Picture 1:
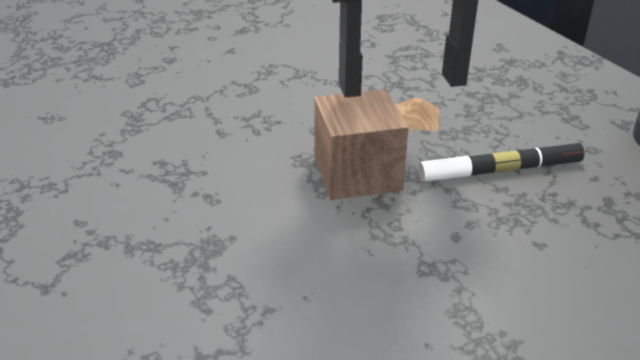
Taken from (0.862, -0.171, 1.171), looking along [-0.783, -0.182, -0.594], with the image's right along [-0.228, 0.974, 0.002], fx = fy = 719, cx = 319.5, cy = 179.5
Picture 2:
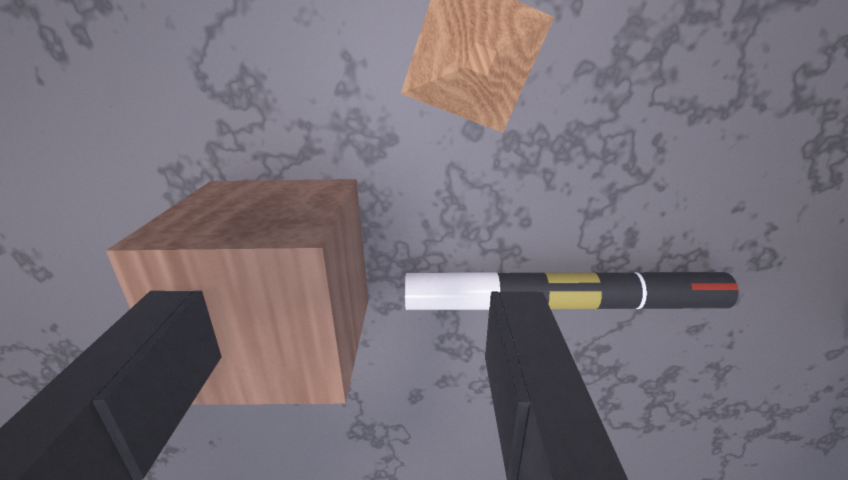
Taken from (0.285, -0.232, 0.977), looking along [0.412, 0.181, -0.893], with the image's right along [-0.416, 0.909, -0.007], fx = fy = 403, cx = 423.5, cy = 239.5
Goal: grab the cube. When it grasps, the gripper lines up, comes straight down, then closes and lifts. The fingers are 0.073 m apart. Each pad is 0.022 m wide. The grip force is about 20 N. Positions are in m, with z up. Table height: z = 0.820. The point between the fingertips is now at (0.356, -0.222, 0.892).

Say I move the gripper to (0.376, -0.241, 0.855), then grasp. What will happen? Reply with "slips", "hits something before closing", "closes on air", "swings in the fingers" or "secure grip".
hits something before closing
